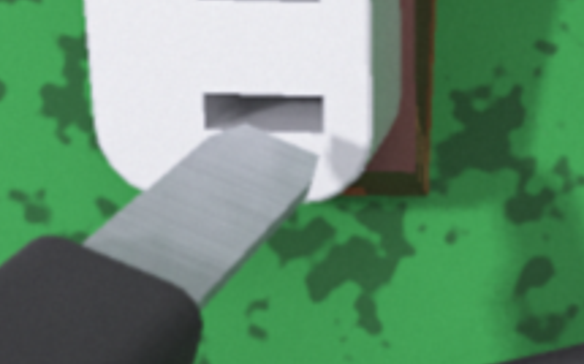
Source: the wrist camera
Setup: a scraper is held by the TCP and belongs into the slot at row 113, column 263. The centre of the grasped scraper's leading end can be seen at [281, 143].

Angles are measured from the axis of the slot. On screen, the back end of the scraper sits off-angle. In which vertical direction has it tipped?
Down
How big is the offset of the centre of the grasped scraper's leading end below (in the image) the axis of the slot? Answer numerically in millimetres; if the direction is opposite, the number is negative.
-0.1
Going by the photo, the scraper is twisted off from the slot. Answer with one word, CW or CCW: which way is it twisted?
CW
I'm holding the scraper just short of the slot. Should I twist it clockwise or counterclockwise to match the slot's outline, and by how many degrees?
Counterclockwise, 19 degrees.
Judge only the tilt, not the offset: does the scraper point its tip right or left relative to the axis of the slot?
right
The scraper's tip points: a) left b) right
b
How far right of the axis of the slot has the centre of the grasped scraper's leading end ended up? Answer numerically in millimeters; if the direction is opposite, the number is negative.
6.5
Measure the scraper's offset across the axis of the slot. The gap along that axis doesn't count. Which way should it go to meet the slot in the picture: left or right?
Left
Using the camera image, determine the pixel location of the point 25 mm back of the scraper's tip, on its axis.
[203, 218]
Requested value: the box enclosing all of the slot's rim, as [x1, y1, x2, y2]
[201, 91, 325, 134]
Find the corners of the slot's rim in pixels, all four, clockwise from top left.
[201, 91], [323, 95], [325, 134], [204, 130]
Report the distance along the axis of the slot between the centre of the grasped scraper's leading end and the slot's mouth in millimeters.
20.5 mm
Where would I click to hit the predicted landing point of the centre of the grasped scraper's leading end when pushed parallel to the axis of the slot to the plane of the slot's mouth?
[311, 112]
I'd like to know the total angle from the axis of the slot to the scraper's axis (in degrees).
12
